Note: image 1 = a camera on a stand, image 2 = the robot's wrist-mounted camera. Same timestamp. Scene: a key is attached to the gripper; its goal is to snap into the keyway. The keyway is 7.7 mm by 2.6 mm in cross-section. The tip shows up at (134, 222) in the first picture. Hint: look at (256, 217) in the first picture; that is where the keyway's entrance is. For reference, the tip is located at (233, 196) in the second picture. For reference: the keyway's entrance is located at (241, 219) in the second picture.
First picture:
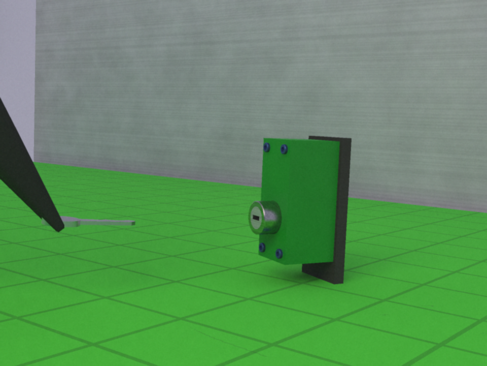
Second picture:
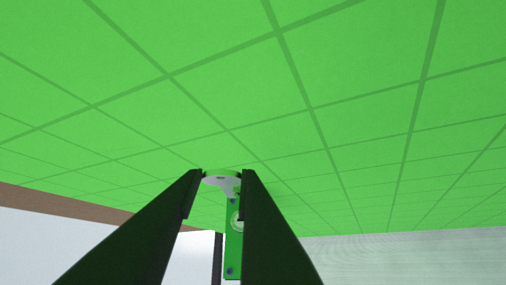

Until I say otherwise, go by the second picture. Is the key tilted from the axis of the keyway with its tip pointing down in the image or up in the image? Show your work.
Tip at (233, 196)
30 mm back along its center line: (225, 183)
If it were straight, that would be at (228, 180)
The difference has a component of 3.1 px down in the image
At about 1.91 px/mm, that's 3.1 / 1.91 = 1.6 mm
Its back end leans asin(1.6 / 30) = 3° that way, so its tip points up in the image
Answer: up
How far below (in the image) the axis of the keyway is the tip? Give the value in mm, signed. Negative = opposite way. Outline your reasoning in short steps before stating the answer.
Tip at (233, 196), keyway at (241, 219)
Gap along the axis ≈ 74.1 mm
Pushed straight in, it lands at (240, 219)
Its miss has a component of 0.6 px up in the image
Scale that way ≈ 1.16 px/mm
Offset = 0.6 / 1.16 = 0.5 mm
Answer: -0.5
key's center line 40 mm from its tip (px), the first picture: (59, 221)
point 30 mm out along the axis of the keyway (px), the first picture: (209, 219)
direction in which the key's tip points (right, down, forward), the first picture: [0.86, 0.04, 0.50]
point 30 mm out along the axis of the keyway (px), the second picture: (239, 212)
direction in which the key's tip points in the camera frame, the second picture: [0.05, 0.43, 0.90]
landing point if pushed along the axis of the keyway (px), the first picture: (256, 218)
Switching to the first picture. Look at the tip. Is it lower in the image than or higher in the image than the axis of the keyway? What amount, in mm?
lower, 0.6 mm
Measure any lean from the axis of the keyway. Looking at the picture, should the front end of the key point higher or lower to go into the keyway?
higher
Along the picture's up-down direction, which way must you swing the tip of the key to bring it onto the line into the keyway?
Upward
